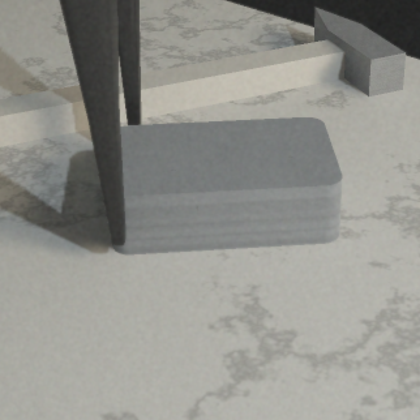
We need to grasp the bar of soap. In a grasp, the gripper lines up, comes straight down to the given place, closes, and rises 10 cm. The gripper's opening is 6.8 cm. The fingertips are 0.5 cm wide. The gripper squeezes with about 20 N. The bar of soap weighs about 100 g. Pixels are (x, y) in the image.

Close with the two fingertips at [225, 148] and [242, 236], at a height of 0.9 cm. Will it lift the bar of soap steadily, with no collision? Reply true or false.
true
